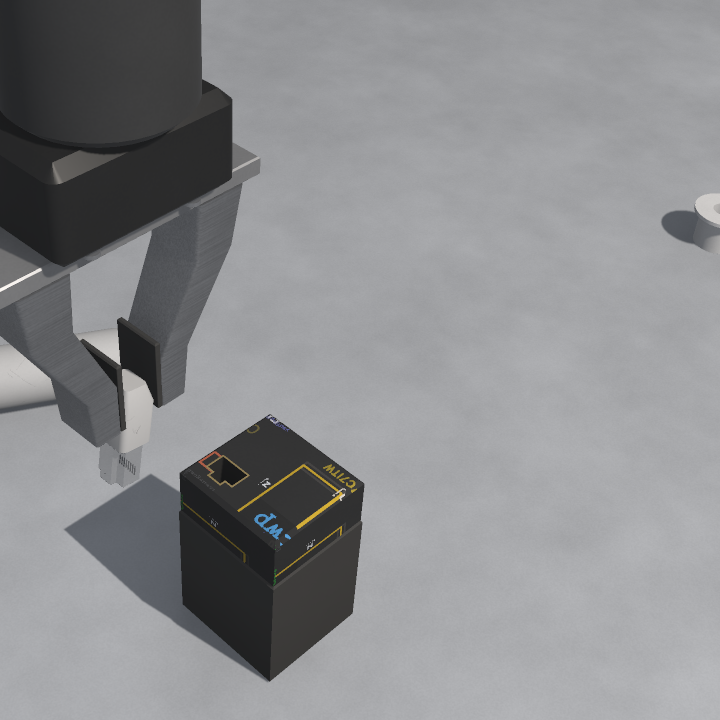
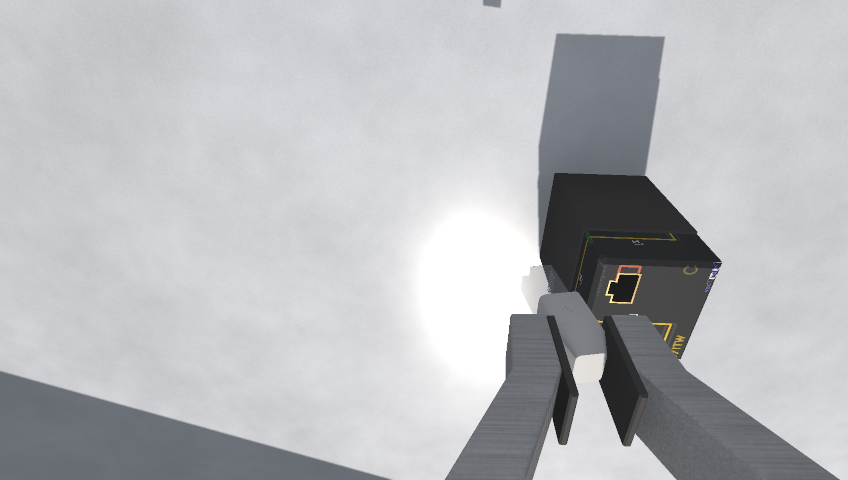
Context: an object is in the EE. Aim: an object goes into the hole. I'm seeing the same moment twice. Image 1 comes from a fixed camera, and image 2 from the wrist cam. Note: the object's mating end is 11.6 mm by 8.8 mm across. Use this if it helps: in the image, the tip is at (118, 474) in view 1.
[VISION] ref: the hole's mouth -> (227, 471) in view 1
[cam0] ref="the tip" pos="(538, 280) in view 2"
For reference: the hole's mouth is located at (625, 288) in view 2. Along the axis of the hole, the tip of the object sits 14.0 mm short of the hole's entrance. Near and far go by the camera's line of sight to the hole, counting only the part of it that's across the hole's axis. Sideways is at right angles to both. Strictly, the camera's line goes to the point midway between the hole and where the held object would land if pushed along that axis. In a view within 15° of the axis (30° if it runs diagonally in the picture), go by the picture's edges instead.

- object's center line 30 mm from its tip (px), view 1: (125, 398)
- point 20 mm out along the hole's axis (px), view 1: (227, 428)
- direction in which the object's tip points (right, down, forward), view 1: [-0.17, 0.81, 0.55]
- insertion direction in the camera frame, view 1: [-0.07, 0.75, 0.66]
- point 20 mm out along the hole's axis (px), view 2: (646, 327)
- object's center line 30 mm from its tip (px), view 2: (577, 349)
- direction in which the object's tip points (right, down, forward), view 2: [-0.13, -0.51, 0.85]
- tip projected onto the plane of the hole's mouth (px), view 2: (530, 255)
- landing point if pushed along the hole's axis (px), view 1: (121, 504)
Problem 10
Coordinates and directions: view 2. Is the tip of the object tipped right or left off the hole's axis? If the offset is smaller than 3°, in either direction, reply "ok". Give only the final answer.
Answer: left
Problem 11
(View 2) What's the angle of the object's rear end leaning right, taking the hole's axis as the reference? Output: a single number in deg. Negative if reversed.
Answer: +8
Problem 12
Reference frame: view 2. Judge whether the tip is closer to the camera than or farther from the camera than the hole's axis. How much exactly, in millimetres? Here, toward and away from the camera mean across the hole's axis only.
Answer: closer, 27.6 mm
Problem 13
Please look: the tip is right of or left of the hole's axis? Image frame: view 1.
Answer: left
